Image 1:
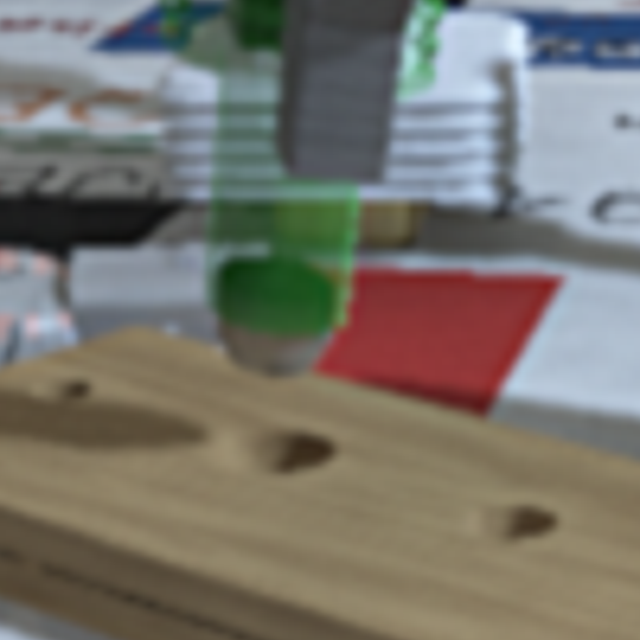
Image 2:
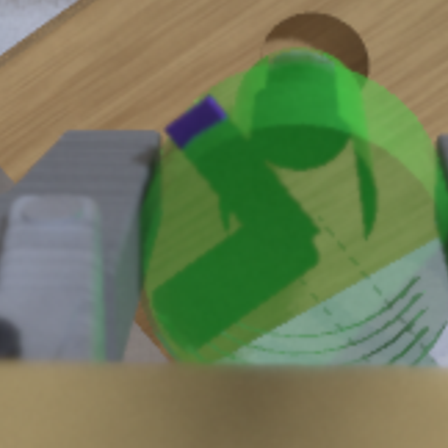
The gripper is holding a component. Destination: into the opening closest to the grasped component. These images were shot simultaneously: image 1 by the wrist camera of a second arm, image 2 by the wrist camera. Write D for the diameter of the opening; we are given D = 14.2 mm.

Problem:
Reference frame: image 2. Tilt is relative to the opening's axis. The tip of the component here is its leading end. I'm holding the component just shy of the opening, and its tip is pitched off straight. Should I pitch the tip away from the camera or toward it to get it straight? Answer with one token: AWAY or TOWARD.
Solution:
TOWARD

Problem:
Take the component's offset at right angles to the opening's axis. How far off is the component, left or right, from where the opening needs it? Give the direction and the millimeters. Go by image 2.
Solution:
0.9 mm left
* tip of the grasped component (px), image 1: x=269, y=359
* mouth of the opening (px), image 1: x=272, y=451
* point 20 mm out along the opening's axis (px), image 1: x=258, y=261
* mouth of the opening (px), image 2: x=314, y=63
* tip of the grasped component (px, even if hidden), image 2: x=299, y=93
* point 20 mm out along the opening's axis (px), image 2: x=294, y=140
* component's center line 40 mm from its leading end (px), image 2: x=297, y=244
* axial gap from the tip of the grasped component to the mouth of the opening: 0.97 cm
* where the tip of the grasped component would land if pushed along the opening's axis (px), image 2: x=308, y=59
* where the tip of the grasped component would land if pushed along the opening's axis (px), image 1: x=275, y=449

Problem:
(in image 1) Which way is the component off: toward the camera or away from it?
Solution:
Away from the camera, 0.8 mm.

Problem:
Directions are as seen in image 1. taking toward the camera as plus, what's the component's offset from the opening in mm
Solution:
-0.8 mm

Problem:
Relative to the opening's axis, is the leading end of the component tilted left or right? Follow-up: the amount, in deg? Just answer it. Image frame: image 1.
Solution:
left, 9°
